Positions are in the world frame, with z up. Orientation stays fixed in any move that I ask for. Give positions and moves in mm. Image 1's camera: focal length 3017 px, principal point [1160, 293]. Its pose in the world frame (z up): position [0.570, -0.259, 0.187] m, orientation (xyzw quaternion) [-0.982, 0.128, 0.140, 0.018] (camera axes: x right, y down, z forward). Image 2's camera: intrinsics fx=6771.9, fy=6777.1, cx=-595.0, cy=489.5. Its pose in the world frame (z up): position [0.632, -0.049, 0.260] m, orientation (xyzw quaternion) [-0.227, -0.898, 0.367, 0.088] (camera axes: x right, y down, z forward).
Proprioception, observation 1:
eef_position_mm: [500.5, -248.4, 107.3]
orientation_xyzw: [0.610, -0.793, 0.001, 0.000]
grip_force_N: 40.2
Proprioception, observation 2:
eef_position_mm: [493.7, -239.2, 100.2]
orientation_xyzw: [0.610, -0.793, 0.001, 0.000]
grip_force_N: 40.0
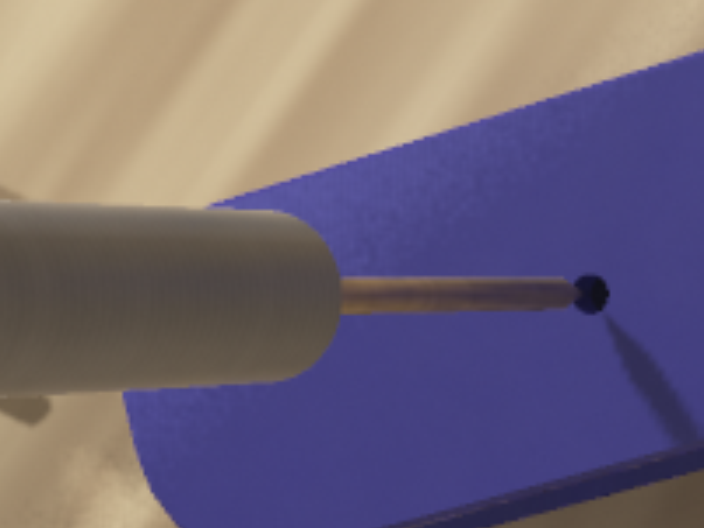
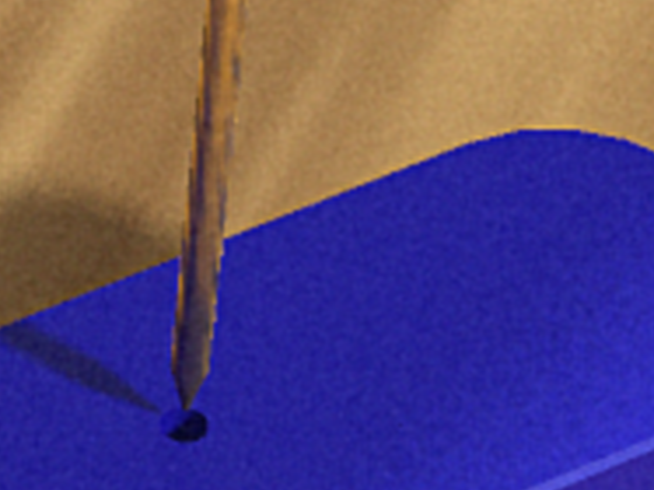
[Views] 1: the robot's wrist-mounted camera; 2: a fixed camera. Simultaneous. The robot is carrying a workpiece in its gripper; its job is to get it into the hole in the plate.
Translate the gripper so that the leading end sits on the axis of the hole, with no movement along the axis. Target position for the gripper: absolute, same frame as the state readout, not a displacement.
[493.7, -239.2, 100.2]
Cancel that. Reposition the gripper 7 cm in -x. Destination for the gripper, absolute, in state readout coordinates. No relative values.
[423.7, -239.2, 100.2]
